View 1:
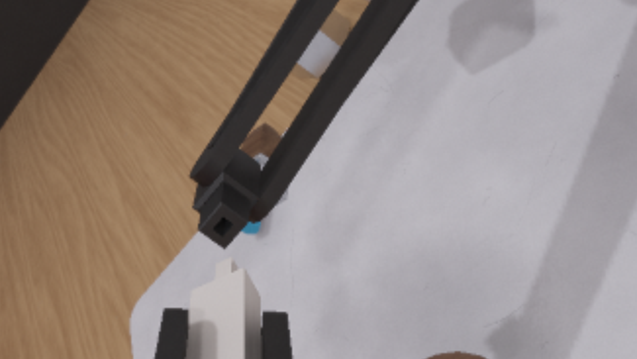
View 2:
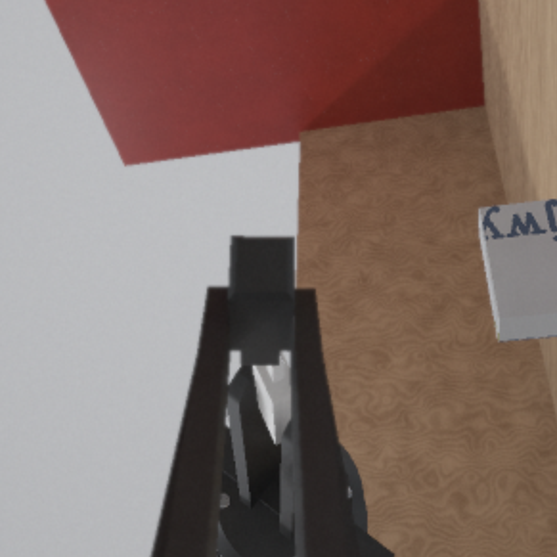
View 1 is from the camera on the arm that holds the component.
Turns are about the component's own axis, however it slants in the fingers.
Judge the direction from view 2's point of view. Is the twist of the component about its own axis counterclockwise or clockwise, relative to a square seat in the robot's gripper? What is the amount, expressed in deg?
Clockwise, 29 deg
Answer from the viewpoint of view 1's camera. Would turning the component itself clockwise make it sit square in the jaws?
Yes
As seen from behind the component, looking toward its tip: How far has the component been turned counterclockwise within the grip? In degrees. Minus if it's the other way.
+29
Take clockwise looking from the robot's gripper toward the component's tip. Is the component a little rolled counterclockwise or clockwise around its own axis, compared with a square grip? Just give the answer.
Counterclockwise
